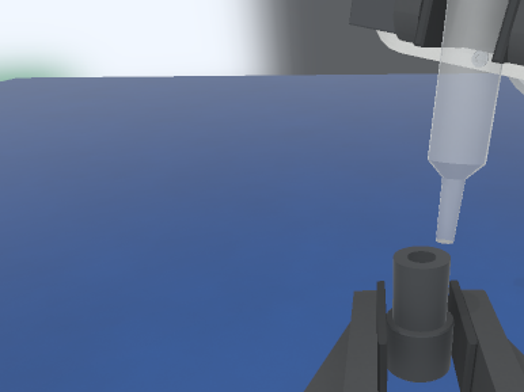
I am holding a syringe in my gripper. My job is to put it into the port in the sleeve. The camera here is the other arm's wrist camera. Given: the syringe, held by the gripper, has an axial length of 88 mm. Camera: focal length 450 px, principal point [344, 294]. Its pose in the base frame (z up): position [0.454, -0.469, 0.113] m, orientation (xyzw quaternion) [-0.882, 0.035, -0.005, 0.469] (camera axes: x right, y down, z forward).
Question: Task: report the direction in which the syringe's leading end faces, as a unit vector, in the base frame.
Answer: [-0.10, -0.22, -0.97]

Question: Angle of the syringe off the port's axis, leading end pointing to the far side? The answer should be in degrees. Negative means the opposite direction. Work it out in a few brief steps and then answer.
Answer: If it were straight, the syringe would be seen about 68° from end-on
It's seen about 77° from end-on
Its back end leans 77 - 68 = 9° to the far side, so its leading end points to the near side
Final answer: -9

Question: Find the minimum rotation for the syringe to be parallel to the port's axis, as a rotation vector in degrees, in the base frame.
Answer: [7, -7, 1]

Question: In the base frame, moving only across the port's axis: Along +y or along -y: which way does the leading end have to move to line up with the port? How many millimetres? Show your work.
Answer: Move right ≈ -4.1 mm, along [0.97, -0.25, 0.04]
Move to the far side ≈ -6.9 mm, along [0.25, 0.96, -0.09]
y: -4.1 × -0.25 + -6.9 × 0.96 = -5.6 mm
Final answer: -y, 5.6 mm

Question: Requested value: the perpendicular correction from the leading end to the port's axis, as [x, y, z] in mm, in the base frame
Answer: [-5.7, -5.6, 0.5]

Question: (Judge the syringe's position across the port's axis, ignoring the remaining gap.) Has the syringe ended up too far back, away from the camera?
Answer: Yes

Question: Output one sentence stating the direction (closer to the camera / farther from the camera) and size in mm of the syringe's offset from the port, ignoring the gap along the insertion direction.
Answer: The syringe is 6.9 mm farther from the camera.

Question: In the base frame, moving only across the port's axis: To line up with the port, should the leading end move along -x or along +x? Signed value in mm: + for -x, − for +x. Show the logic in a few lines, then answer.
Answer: Move right ≈ -4.1 mm, along [0.97, -0.25, 0.04]
Move to the far side ≈ -6.9 mm, along [0.25, 0.96, -0.09]
x: -4.1 × 0.97 + -6.9 × 0.25 = -5.7 mm
Final answer: 5.7

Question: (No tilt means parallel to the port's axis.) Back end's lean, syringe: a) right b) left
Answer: a

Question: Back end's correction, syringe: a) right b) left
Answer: b

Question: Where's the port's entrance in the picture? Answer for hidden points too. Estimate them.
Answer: [421, 256]

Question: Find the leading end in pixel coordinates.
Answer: [444, 241]

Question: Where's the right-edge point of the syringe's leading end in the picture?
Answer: [453, 242]

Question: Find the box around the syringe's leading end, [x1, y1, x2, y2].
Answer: [435, 239, 453, 243]

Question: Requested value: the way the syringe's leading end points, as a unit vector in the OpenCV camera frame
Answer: [-0.06, 0.93, 0.36]

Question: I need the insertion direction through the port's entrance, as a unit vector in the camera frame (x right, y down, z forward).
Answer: [0.04, 0.88, 0.47]

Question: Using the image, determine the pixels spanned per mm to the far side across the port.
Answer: 2.2

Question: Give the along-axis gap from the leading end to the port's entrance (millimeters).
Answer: 0.4 mm

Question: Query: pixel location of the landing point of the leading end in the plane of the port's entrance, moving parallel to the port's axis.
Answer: [444, 243]
